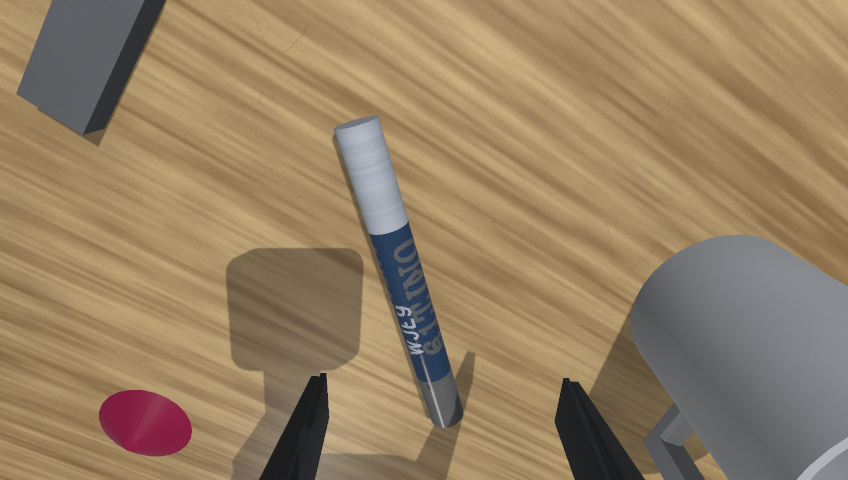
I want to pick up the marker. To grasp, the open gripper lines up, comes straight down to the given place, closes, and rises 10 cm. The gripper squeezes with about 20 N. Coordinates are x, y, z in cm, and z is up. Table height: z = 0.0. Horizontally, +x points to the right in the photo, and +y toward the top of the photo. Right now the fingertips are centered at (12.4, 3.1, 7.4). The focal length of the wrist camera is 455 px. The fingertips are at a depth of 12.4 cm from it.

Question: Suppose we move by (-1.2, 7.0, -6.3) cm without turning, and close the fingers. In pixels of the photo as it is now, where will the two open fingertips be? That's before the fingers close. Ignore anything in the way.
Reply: (309, 97) and (496, 104)

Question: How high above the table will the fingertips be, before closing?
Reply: 1.1 cm

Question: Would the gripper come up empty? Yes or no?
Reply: Yes

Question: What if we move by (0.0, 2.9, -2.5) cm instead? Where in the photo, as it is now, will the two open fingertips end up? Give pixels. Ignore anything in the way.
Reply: (334, 257) and (546, 263)

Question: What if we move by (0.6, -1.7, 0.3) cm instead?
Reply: (352, 447) and (574, 451)

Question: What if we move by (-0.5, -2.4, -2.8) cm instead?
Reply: (335, 392) and (514, 395)

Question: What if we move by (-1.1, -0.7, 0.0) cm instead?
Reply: (290, 414) and (516, 418)
